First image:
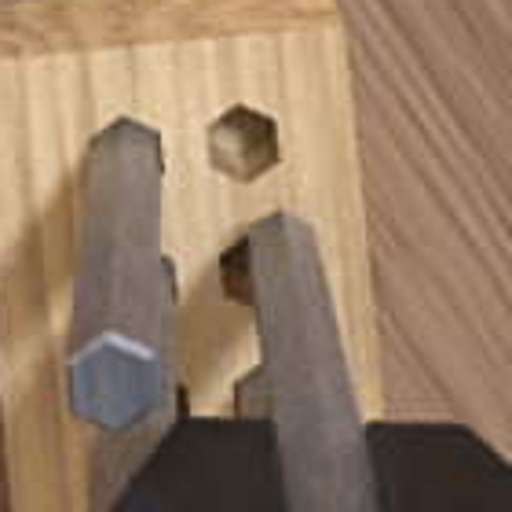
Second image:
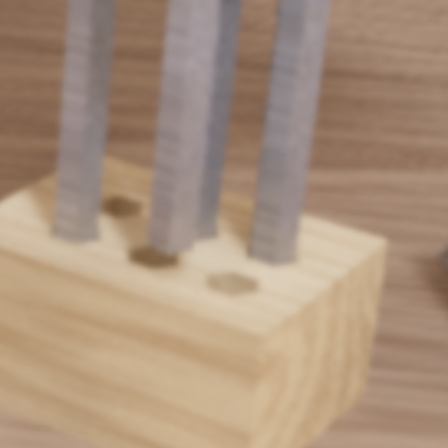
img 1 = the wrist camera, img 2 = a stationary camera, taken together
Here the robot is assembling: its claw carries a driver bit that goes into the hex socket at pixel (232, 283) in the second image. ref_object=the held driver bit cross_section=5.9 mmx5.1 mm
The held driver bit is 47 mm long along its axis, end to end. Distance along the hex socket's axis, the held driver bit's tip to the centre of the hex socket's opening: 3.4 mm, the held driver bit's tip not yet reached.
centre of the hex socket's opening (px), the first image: (243, 144)
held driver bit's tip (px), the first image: (280, 243)
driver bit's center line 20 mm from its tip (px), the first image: (301, 355)
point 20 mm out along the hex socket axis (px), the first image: (256, 236)
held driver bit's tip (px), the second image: (171, 244)
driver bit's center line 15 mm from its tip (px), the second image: (183, 118)
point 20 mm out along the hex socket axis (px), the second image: (251, 114)
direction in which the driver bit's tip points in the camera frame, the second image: [-0.02, 0.88, 0.48]
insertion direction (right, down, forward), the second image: [-0.02, 0.88, 0.48]
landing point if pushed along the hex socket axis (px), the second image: (168, 271)
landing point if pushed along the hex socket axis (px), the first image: (277, 228)

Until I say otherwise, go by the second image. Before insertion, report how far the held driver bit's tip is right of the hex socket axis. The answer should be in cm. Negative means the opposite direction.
-0.7

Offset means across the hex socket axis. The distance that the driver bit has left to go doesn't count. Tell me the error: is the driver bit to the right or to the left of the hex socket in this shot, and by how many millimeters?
To the left, 7 millimeters

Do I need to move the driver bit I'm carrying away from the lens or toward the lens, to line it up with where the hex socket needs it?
I need to move it toward the lens.

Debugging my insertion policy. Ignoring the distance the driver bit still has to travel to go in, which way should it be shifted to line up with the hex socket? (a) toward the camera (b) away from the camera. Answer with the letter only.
a
